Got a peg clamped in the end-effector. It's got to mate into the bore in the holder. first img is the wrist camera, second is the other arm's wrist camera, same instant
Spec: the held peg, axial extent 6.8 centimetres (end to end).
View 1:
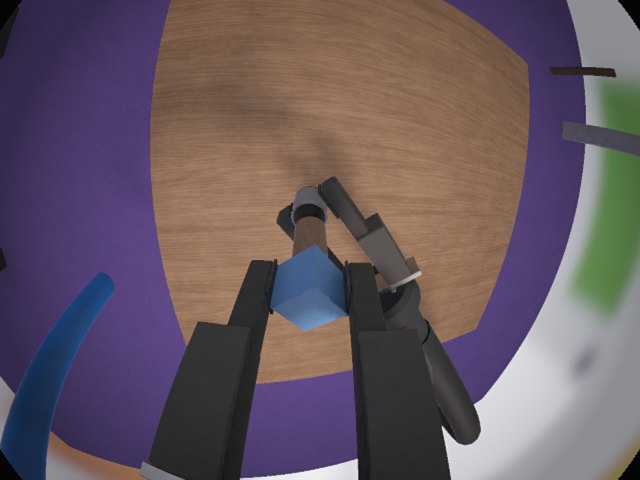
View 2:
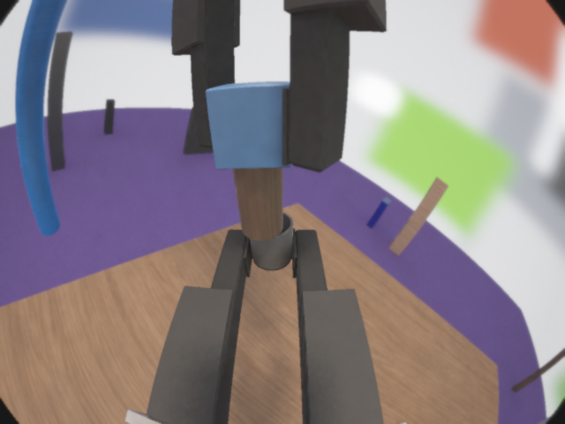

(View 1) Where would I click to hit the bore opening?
(309, 217)
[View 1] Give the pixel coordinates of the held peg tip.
(310, 229)
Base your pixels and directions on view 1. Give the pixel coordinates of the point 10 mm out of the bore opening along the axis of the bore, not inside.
(308, 225)
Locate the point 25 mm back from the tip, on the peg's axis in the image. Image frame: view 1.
(310, 253)
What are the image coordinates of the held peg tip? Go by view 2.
(262, 225)
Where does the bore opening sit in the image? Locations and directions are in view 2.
(270, 222)
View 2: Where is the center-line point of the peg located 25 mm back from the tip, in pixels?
(258, 183)
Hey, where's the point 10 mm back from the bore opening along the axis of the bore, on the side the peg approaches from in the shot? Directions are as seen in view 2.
(270, 207)
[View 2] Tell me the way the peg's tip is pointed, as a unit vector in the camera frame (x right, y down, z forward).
[0.00, 0.79, 0.61]
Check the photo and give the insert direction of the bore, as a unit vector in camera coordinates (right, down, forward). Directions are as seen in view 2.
[0.00, 0.82, 0.57]
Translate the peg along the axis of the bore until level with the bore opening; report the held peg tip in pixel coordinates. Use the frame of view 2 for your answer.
(262, 230)
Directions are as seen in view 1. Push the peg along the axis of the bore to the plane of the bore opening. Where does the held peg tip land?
(310, 227)
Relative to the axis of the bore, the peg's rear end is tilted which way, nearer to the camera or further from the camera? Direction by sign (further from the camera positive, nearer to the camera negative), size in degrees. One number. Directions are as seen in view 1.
2
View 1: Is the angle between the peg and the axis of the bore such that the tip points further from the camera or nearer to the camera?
nearer
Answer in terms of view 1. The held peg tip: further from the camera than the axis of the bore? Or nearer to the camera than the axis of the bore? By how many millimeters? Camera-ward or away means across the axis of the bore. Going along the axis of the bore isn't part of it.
7.7 mm further
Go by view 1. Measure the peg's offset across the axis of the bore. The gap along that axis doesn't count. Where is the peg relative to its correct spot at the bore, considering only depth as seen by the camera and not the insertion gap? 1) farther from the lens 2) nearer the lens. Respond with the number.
1
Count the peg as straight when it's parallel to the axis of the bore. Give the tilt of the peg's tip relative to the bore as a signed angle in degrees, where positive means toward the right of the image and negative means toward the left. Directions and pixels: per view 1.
-2°
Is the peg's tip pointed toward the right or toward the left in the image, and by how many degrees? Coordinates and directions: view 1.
Toward the left, 2°
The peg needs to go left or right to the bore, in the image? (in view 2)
Right
